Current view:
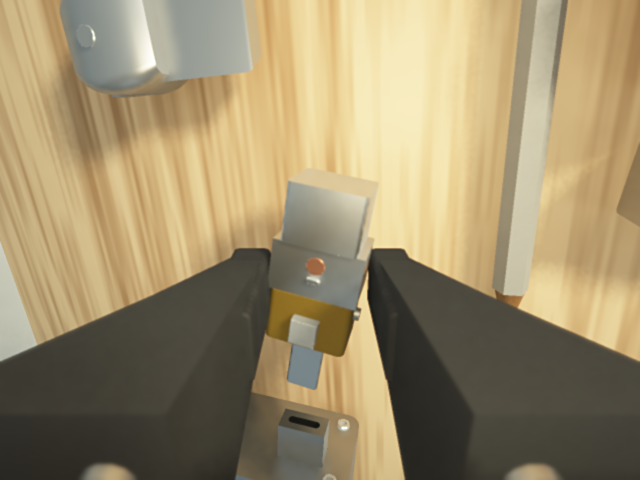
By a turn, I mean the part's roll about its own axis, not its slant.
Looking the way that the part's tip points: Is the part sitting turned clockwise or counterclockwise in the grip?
clockwise

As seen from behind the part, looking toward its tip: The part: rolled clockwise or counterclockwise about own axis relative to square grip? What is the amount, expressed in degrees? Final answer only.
15° clockwise

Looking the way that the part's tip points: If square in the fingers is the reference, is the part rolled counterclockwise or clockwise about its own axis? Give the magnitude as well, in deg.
15° clockwise
